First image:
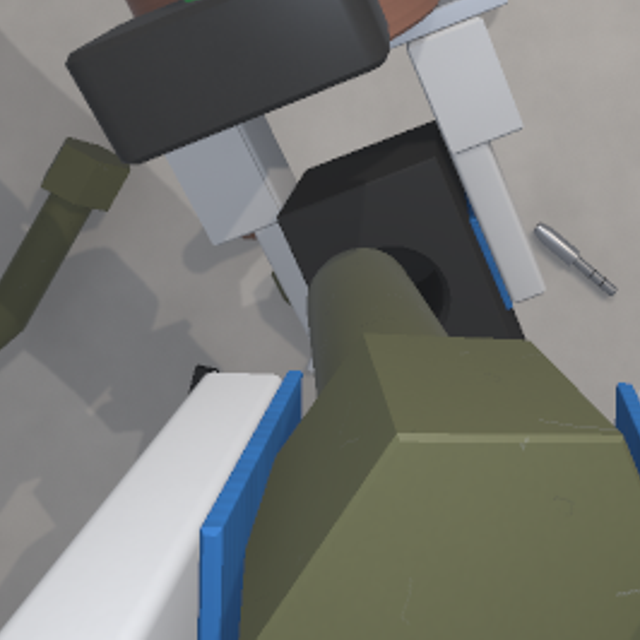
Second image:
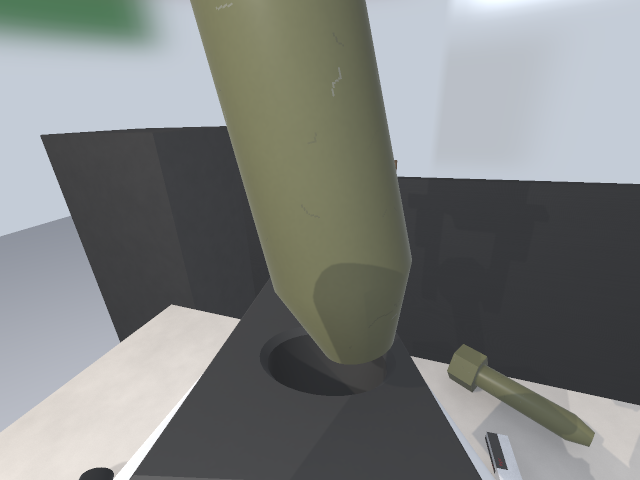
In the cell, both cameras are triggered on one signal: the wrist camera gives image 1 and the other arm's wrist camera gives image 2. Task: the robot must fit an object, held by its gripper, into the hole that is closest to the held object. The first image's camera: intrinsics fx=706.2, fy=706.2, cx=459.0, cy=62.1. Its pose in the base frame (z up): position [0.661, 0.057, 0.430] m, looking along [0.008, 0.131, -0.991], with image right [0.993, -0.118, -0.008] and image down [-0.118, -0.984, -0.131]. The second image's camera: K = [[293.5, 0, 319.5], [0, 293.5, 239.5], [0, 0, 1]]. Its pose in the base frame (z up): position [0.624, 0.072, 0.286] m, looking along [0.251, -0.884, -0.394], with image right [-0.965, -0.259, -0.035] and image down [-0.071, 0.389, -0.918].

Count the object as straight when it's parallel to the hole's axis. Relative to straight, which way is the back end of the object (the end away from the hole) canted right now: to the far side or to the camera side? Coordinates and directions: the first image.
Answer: Camera side

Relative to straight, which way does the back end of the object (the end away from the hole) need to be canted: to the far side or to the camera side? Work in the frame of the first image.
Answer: Far side

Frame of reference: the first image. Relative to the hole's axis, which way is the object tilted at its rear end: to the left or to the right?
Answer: Right

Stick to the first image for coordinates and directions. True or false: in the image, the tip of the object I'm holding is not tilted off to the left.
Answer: False

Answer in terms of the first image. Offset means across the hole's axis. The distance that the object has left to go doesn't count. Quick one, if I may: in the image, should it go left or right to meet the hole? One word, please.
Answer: right

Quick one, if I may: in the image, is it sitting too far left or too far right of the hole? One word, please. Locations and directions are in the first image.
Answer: left

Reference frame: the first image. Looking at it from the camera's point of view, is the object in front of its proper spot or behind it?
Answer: front

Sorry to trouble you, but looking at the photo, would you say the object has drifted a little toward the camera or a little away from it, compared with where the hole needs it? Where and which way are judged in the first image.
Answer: toward
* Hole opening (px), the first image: (392, 300)
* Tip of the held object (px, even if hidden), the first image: (353, 283)
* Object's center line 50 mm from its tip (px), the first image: (381, 357)
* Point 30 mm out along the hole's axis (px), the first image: (384, 366)
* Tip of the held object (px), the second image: (357, 341)
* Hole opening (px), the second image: (327, 352)
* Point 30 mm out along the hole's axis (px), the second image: (333, 224)
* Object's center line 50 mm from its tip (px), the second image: (290, 53)
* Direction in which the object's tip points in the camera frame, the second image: [0.23, 0.95, 0.21]
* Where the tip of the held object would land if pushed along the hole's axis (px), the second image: (355, 385)
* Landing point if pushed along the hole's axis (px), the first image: (357, 268)

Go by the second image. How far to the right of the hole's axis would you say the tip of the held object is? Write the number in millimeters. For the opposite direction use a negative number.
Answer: 6.2

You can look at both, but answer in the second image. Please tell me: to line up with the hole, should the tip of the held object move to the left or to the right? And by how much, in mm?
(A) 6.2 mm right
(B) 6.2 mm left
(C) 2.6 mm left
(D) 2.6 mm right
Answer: B

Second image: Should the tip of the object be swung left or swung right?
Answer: It should be swung left.
